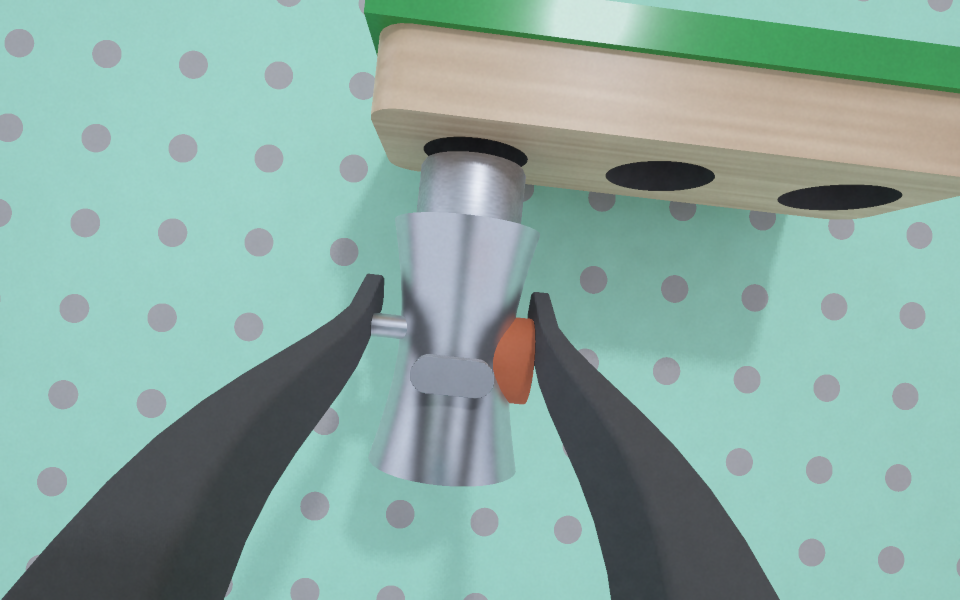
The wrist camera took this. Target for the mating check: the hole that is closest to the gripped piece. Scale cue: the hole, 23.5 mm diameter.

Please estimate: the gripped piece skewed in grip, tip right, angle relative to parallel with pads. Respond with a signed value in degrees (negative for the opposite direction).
0

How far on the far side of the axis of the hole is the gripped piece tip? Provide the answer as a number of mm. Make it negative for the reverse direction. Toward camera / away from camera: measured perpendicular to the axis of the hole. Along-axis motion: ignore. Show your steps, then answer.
Tip at (474, 168), hole at (475, 155)
Gap along the axis ≈ 3.3 mm
Pushed straight in, it lands at (475, 153)
Its miss has a component of 2.2 px toward the camera
Scale that way ≈ 1.41 px/mm
Offset = 2.2 / 1.41 = 1.6 mm
Final answer: -1.6

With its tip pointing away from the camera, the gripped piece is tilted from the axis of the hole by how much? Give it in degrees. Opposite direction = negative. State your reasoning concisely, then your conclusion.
If it were straight, the gripped piece would be seen about 74° from end-on
It's seen about 74° from end-on
Its rear end leans 74 - 74 = 0°
Final answer: 0

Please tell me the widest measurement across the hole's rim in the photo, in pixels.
105 px

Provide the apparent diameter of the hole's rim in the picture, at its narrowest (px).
33 px

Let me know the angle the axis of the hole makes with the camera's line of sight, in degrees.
73°

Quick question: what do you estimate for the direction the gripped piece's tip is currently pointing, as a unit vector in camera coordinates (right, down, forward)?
[0.11, -0.99, 0.03]

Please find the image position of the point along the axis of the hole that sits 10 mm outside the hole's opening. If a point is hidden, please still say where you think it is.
(470, 199)
